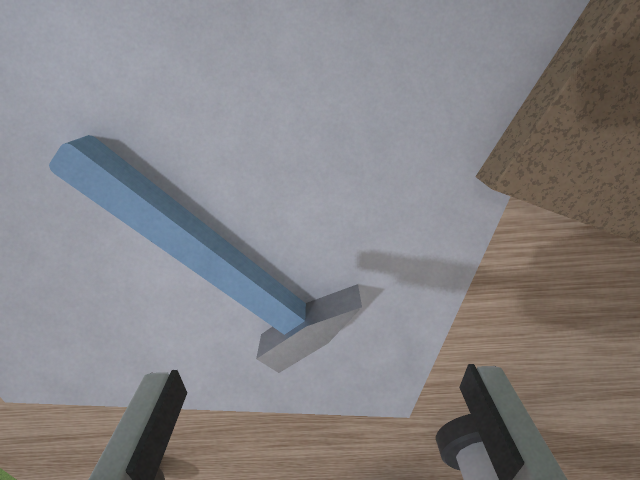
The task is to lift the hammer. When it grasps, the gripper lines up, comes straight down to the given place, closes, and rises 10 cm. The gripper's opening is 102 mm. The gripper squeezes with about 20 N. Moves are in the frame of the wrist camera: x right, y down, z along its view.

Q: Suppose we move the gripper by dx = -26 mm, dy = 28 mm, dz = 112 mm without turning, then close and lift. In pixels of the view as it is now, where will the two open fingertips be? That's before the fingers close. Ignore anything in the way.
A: (217, 346) and (355, 344)

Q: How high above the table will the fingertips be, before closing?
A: 21 mm

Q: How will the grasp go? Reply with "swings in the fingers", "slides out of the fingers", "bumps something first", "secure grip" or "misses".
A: secure grip

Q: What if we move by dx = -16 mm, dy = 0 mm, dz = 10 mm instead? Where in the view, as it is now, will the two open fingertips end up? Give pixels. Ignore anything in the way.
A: (152, 369) and (409, 364)

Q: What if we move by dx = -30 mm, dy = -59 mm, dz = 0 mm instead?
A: (101, 217) and (380, 212)
